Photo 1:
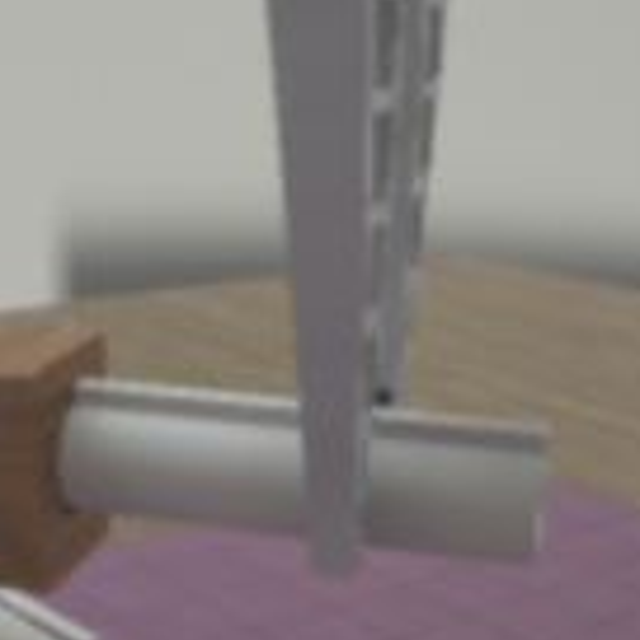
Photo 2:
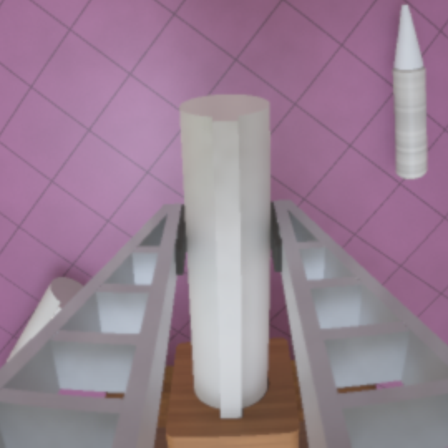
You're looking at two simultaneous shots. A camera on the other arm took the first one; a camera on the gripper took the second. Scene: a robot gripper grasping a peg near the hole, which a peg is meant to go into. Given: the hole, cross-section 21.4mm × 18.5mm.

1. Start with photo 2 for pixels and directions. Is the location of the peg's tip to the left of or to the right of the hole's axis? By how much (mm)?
left, 0.4 mm
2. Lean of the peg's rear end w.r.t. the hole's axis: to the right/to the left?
right
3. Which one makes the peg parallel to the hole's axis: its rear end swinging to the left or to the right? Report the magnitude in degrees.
left, 2°
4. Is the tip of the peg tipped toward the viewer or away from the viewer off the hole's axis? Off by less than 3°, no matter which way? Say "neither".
neither
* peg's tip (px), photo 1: (79,453)
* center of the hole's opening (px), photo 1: (76,459)
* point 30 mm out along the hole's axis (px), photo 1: (259,474)
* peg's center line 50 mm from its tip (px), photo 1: (390,489)
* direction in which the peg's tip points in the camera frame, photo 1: [-0.94, -0.10, 0.33]
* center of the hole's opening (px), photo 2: (232,384)
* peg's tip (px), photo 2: (230,385)
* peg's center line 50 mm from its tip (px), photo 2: (227,209)
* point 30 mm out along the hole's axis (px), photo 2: (226,290)
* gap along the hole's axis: 0.5 mm
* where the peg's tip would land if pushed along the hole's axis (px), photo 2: (230,386)
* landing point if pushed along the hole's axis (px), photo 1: (76,453)
